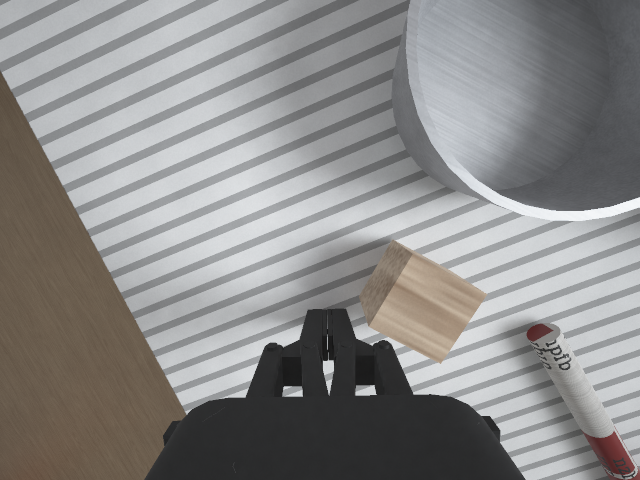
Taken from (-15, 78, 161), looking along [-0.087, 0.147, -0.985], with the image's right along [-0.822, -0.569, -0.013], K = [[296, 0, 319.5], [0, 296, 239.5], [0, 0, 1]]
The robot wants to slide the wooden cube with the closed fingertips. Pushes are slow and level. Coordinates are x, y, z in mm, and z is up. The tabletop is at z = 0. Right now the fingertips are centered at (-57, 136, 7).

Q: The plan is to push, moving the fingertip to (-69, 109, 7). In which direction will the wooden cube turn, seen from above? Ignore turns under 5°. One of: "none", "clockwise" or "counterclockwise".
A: clockwise

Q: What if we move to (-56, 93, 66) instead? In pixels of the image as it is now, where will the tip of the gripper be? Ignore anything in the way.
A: (400, 300)
